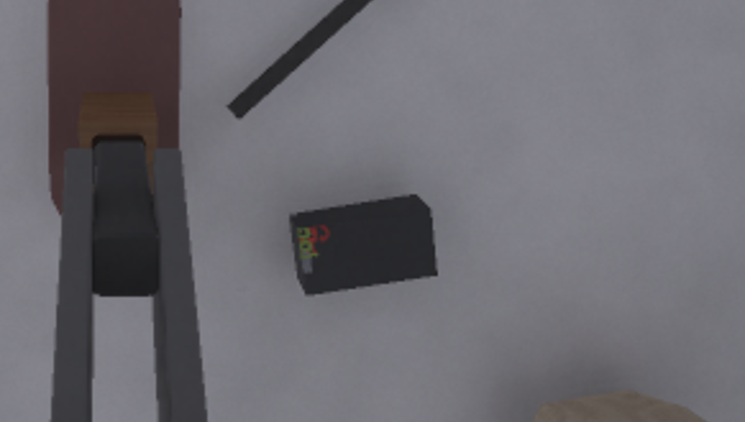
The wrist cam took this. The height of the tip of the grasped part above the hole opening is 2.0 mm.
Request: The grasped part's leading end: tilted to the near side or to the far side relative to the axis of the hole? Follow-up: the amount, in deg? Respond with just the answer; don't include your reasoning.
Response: 0 degrees
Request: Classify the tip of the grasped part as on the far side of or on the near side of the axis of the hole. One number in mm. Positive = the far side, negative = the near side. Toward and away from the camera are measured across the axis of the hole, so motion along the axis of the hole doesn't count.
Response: +0.2
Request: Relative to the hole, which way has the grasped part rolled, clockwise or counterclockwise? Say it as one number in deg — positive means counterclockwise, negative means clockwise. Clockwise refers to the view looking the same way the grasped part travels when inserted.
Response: 0
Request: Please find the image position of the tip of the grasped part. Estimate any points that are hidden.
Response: [120, 164]
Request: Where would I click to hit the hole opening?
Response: [118, 160]
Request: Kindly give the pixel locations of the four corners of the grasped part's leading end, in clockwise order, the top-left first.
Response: [98, 143], [142, 143], [141, 185], [98, 185]
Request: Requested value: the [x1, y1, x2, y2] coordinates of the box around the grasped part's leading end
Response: [98, 143, 142, 185]
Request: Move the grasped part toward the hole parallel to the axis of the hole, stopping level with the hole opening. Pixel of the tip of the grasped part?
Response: [120, 161]
